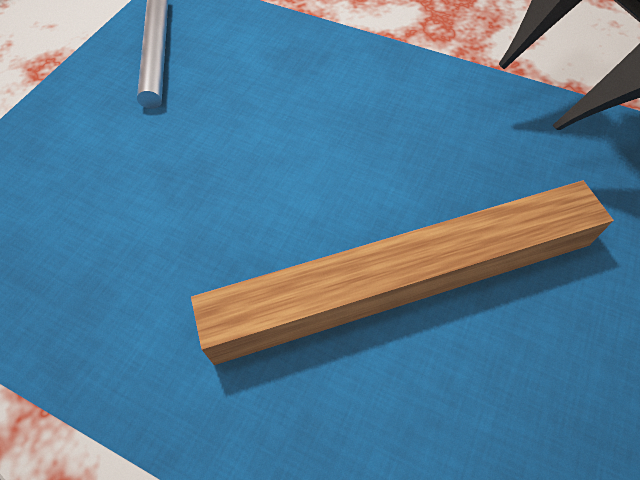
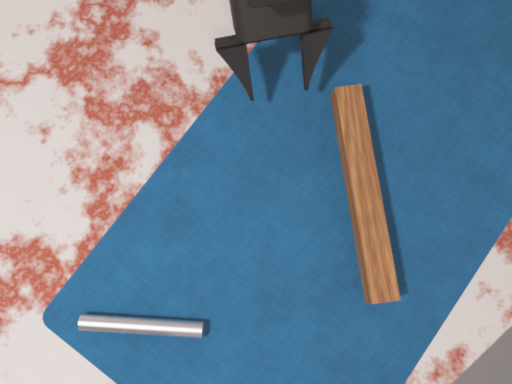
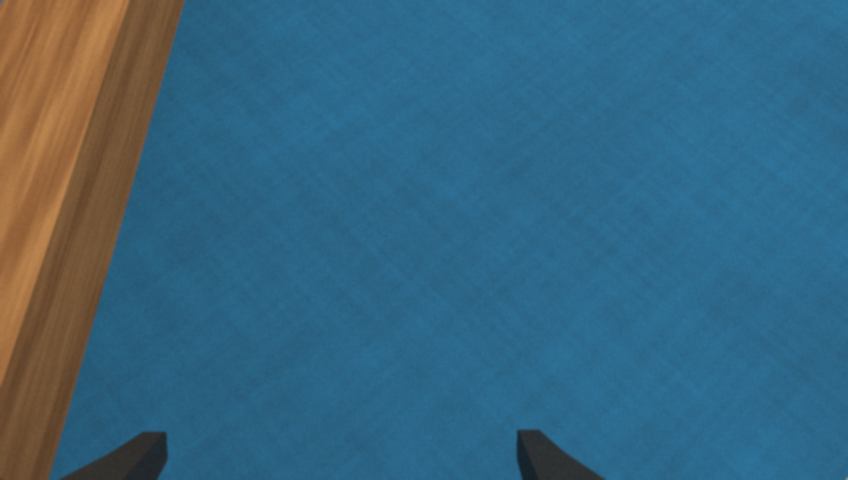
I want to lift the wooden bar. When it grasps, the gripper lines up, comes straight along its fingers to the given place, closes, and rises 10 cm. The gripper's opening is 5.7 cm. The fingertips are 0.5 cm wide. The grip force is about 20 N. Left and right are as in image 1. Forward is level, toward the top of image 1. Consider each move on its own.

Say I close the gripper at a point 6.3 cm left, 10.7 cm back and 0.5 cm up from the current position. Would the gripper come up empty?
Yes

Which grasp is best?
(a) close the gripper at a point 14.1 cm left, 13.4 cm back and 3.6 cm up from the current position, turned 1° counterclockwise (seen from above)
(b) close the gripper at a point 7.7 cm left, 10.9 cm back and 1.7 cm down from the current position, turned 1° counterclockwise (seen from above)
(b)

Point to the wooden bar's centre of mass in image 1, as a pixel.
(406, 269)
